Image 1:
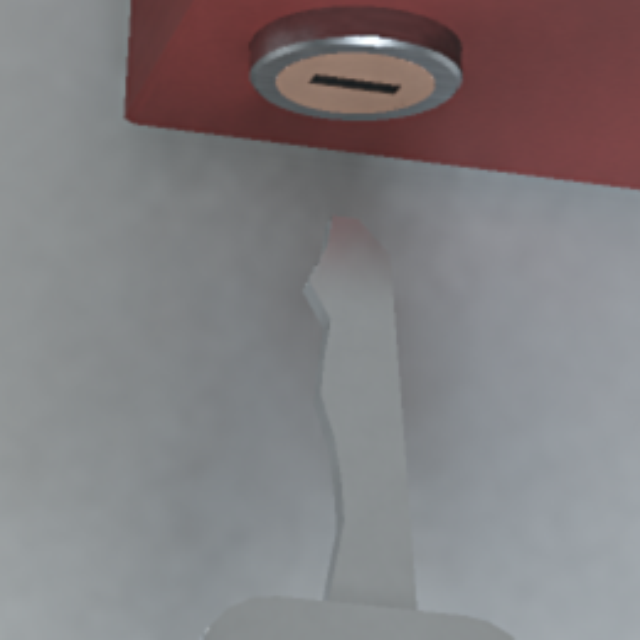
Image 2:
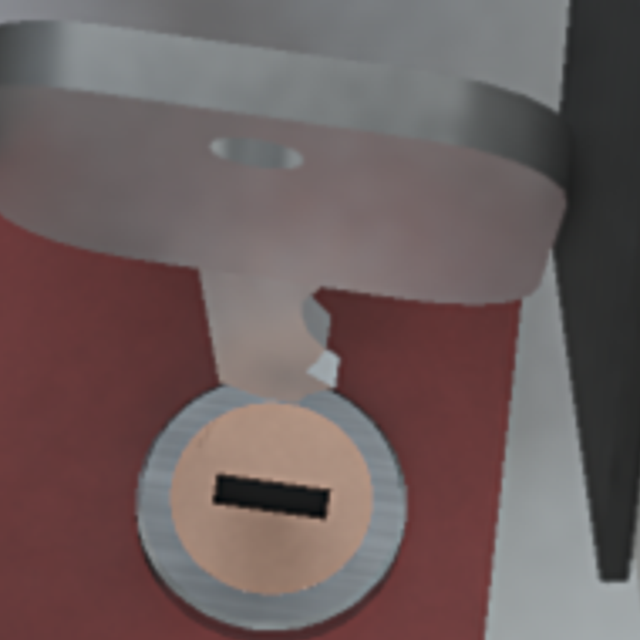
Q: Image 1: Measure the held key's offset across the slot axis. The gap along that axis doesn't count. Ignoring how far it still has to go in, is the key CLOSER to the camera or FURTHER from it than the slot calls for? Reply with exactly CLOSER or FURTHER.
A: FURTHER
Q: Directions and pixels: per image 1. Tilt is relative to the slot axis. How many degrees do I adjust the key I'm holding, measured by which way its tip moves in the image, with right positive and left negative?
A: 3°
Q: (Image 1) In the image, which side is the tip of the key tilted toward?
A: Left
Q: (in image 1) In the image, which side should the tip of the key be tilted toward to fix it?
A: Right
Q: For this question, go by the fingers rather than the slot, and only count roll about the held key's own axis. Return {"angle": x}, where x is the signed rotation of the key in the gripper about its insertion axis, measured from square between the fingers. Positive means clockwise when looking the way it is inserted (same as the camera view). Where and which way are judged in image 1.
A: {"angle": 8}
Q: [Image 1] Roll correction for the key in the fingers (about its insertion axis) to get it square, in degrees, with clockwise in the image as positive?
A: -8°
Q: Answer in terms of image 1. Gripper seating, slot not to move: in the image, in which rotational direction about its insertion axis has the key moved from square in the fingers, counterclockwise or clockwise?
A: Clockwise
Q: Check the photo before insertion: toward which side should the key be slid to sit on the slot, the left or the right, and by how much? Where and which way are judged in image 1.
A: The right, 1.0 mm
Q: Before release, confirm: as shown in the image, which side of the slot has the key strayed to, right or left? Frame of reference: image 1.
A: Left
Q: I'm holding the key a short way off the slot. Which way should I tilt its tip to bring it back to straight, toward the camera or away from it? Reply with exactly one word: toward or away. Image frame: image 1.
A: toward
